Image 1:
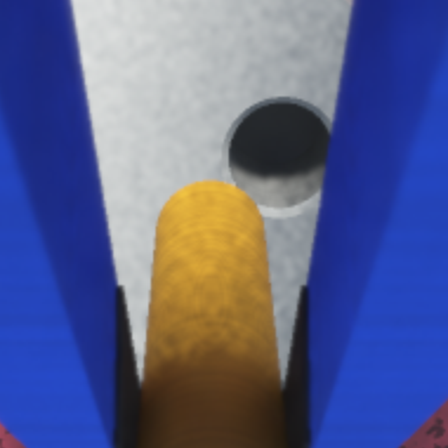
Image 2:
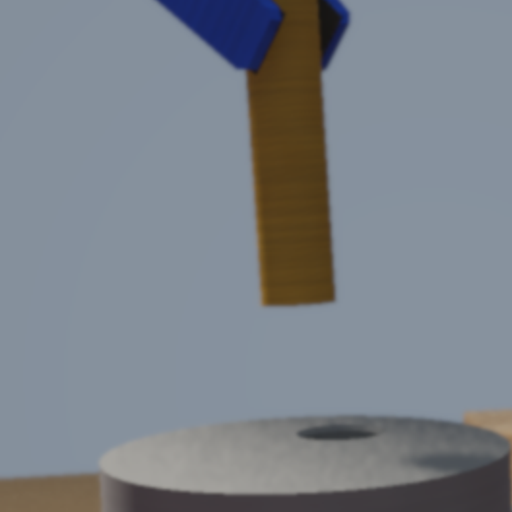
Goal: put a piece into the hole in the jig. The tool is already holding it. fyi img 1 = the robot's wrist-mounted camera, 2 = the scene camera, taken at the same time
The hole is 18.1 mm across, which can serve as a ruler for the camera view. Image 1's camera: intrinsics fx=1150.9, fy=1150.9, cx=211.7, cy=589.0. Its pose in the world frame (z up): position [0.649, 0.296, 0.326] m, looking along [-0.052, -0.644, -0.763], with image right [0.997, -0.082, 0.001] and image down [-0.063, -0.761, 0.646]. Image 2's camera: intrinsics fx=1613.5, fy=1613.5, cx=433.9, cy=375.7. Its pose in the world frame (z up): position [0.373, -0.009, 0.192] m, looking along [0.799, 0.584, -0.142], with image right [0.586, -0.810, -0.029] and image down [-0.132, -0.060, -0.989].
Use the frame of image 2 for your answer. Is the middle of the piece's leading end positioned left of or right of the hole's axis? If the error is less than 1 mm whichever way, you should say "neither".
Left

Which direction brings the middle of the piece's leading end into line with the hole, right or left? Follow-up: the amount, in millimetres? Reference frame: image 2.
Right, 8.4 mm

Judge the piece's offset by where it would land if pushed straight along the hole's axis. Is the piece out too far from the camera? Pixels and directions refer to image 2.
No

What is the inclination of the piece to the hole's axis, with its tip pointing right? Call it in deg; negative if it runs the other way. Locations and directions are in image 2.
+1

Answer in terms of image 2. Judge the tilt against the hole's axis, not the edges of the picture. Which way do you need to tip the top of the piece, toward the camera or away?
toward

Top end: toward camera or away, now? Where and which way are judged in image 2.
away
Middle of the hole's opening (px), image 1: (281, 159)
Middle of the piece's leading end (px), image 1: (210, 235)
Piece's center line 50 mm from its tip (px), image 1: (211, 395)
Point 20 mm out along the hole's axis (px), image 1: (287, 205)
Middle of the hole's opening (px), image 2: (341, 432)
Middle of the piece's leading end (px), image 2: (298, 303)
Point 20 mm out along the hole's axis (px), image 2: (337, 345)
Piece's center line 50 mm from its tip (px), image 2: (283, 74)
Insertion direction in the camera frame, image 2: [0.03, 0.99, 0.14]
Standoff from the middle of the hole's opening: 30.8 mm
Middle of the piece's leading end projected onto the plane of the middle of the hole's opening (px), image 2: (304, 440)
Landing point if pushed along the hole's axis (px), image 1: (210, 161)

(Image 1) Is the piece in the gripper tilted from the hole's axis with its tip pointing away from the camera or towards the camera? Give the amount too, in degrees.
Away, 2°

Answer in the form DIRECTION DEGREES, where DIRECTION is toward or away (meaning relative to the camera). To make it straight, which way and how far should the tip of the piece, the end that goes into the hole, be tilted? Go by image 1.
toward 2
